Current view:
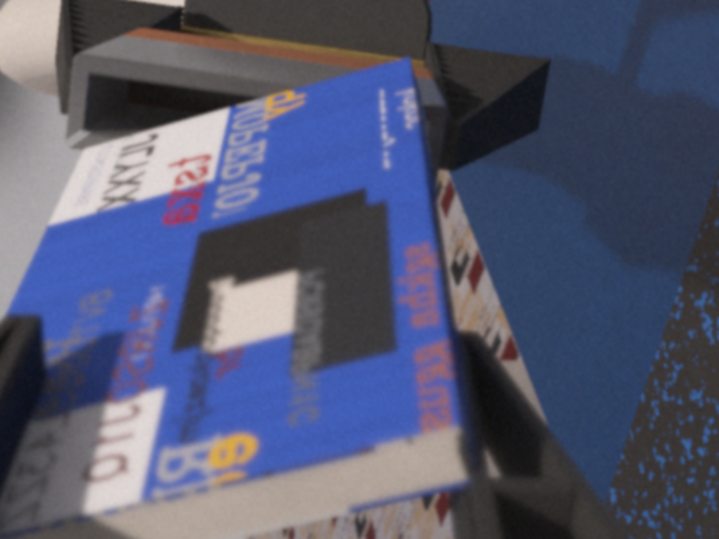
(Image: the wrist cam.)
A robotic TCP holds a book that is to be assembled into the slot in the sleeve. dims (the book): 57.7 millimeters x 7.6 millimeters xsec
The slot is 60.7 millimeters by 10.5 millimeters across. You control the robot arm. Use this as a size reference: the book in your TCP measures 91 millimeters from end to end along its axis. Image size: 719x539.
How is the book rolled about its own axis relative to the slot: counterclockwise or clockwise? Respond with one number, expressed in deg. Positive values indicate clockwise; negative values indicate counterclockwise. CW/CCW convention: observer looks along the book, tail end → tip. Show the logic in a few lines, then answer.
Across its tip, its midline runs from (93, 167) to (415, 76)
Matched to the slot, that would run from (80, 101) to (419, 144)
So it's rolled about 25° counterclockwise
So: -25
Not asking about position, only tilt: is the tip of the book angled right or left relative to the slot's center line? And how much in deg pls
left, 1°
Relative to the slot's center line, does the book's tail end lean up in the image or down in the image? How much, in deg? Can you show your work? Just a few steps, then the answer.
Tip at (251, 122)
50 mm back along its center line: (221, 285)
If it were straight, that would be at (210, 188)
The difference has a component of 100.9 px down in the image
At about 7.62 px/mm, that's 100.9 / 7.62 = 13.2 mm
Its tail end leans asin(13.2 / 50) = 15° that way, so its tip points up in the image
So: down, 15°
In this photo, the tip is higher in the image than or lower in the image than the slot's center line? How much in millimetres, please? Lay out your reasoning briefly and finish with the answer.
Tip at (251, 122), slot at (255, 127)
Gap along the axis ≈ 10.9 mm
Pushed straight in, it lands at (257, 112)
Its miss has a component of 14.4 px up in the image
Scale that way ≈ 5.51 px/mm
Offset = 14.4 / 5.51 = 2.6 mm
So: higher, 2.6 mm
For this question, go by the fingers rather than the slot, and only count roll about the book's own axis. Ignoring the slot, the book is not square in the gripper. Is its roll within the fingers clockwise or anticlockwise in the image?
Anticlockwise
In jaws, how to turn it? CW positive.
+19°
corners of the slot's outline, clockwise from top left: (90, 74), (427, 122), (418, 179), (84, 132)
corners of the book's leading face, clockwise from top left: (84, 148), (409, 56), (421, 96), (101, 186)
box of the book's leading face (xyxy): [84, 56, 421, 186]
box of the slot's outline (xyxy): [84, 74, 427, 179]
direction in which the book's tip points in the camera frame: [0.01, -0.42, 0.91]
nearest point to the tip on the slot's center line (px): (248, 138)
